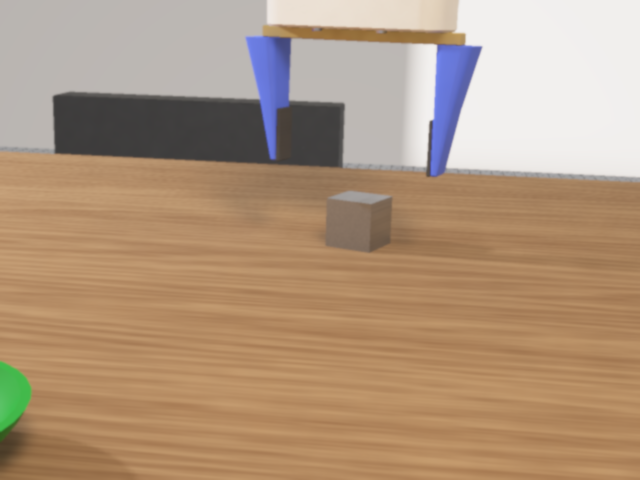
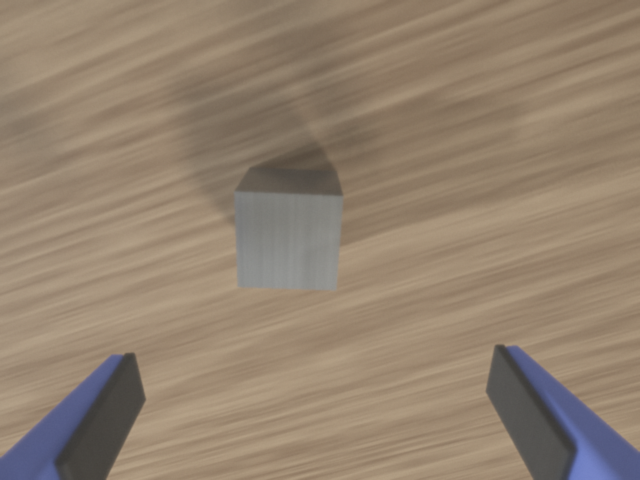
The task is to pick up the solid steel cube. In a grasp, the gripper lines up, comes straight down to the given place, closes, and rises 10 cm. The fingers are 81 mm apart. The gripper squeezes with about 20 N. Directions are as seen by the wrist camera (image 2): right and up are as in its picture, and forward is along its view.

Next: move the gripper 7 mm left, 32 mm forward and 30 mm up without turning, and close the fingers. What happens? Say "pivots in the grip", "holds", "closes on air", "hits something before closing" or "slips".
holds
